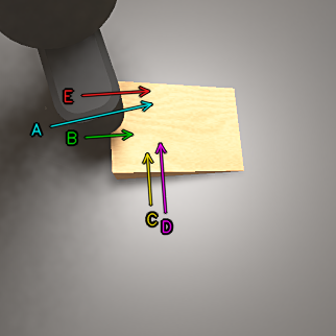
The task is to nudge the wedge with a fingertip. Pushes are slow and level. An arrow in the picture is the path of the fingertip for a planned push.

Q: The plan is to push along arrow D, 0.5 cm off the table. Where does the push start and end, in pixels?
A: From (165, 212) to (160, 144)

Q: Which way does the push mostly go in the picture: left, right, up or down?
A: up

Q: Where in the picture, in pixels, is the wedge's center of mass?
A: (159, 130)

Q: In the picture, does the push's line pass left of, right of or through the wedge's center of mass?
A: Through it

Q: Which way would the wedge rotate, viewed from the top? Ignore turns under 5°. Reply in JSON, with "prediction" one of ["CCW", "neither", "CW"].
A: {"prediction": "neither"}
